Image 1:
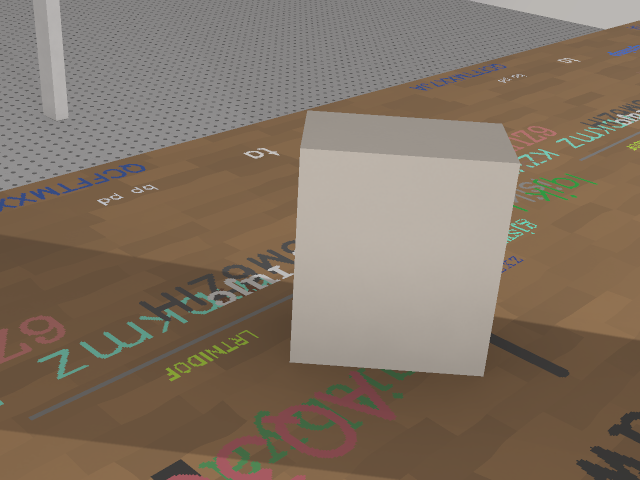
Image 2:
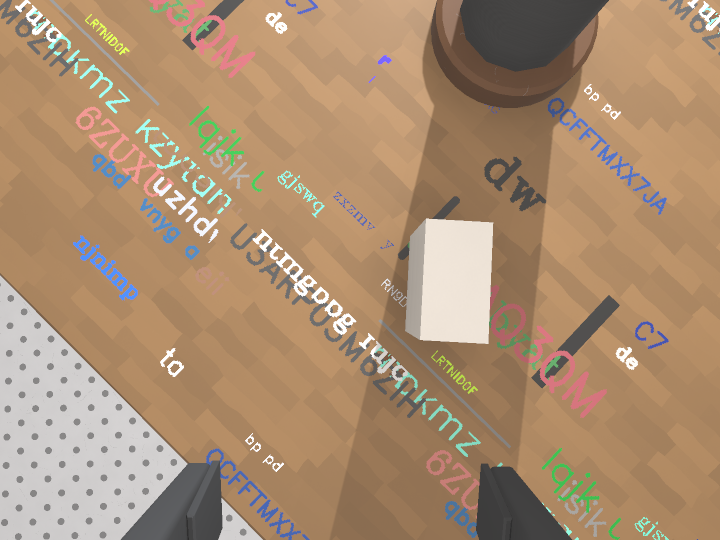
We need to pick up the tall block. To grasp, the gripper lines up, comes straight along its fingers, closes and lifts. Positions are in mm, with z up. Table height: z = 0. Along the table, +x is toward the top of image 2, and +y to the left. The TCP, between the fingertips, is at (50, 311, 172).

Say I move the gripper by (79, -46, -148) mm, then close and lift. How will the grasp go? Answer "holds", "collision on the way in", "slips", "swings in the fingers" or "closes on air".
holds

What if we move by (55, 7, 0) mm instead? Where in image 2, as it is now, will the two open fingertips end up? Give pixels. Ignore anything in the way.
(194, 239) and (443, 243)

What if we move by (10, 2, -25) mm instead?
(237, 420) and (445, 422)
